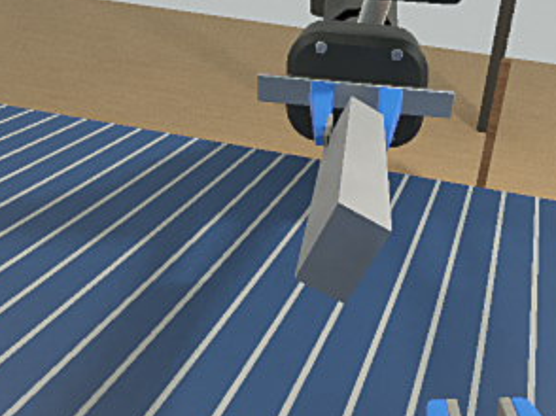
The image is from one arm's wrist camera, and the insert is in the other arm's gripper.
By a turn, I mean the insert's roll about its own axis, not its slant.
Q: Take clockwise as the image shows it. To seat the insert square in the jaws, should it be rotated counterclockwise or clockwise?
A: Counterclockwise

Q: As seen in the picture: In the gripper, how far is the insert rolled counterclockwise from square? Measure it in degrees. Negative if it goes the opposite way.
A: -25
